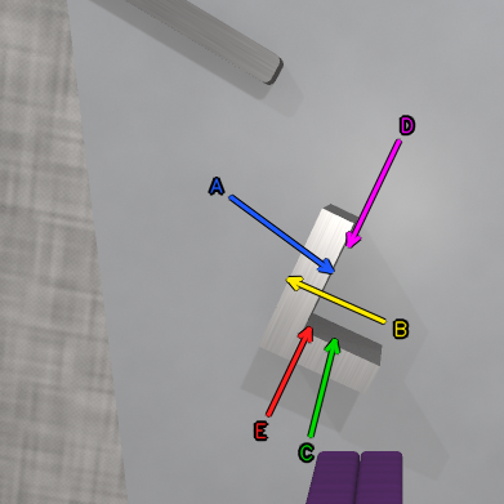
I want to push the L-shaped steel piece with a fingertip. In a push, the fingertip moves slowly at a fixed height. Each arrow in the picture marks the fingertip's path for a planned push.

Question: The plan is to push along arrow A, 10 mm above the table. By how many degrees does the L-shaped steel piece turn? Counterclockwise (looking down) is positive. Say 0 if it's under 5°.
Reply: -29
